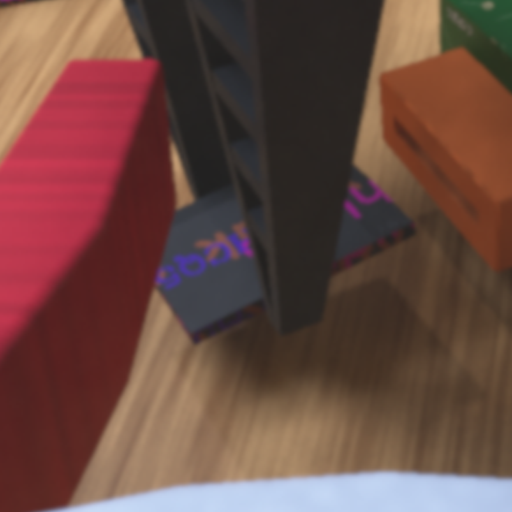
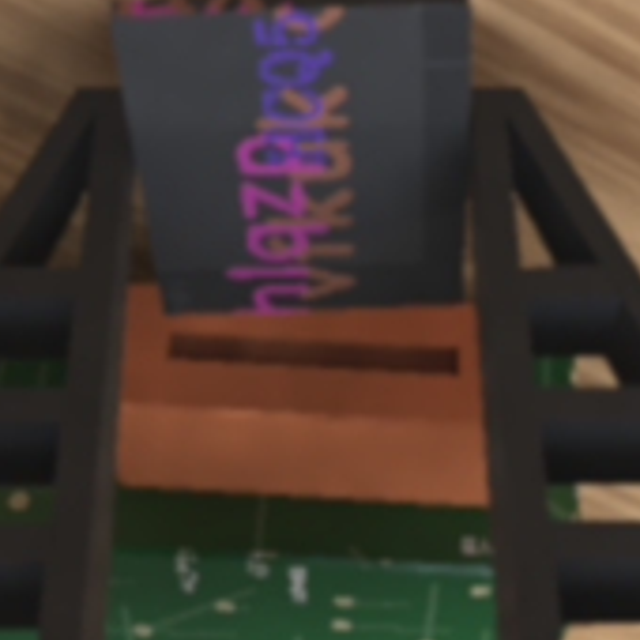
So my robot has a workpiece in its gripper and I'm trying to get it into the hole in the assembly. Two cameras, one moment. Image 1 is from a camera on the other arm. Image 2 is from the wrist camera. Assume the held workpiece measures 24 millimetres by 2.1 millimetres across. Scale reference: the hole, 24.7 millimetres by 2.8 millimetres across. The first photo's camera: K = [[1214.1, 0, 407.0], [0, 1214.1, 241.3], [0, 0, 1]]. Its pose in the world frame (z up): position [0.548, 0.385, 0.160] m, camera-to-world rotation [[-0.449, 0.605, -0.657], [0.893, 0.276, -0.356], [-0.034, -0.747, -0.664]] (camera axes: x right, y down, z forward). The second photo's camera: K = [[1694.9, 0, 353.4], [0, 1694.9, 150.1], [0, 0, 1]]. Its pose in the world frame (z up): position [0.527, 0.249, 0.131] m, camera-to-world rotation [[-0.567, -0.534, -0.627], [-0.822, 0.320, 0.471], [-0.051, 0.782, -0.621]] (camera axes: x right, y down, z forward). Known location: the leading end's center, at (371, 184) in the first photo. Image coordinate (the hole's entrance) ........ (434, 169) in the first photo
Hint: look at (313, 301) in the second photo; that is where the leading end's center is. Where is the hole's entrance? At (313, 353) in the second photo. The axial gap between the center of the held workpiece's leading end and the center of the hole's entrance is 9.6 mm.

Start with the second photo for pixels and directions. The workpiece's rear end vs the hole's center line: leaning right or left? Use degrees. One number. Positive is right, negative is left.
-3

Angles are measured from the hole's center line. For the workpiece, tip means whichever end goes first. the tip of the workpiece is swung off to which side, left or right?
right

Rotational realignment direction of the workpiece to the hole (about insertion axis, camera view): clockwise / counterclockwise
clockwise

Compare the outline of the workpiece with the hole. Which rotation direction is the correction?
Clockwise

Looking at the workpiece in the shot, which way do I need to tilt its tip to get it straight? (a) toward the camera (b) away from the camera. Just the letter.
b

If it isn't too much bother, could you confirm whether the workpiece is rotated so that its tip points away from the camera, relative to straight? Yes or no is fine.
No

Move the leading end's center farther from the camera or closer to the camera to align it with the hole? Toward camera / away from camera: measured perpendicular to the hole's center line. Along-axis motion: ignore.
farther
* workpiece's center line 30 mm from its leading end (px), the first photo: (170, 280)
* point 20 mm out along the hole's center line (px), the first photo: (302, 214)
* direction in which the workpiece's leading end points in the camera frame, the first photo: [0.85, -0.43, 0.30]
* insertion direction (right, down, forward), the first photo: [0.89, -0.33, 0.32]
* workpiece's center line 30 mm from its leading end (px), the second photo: (292, 23)
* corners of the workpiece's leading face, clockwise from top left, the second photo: (165, 296), (462, 286), (464, 307), (163, 317)
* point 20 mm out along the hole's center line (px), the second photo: (315, 214)
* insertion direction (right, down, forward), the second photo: [-0.03, 0.62, 0.78]
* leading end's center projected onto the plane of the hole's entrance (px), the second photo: (313, 364)
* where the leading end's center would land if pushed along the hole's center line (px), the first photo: (433, 162)
